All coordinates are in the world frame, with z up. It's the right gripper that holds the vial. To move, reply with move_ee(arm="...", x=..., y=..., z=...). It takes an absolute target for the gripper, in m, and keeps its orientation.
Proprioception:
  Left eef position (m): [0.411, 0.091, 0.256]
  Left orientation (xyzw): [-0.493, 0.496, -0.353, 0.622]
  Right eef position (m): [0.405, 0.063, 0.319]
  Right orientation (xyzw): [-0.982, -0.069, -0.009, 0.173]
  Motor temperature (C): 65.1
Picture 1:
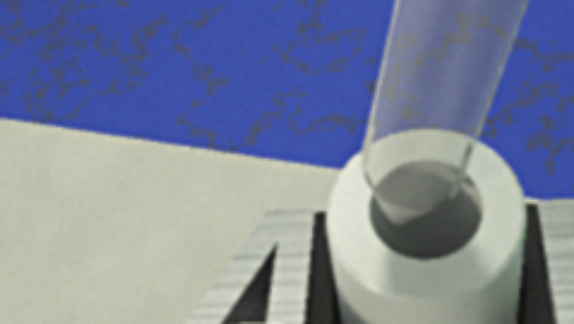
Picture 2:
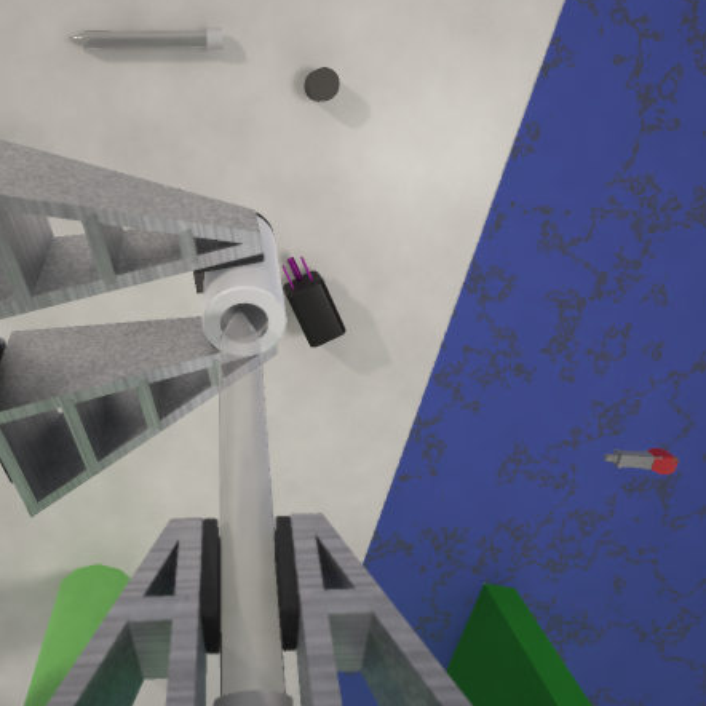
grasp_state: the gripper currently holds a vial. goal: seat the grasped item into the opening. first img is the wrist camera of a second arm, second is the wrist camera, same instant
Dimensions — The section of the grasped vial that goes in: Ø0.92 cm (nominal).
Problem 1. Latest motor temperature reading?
65.1 C
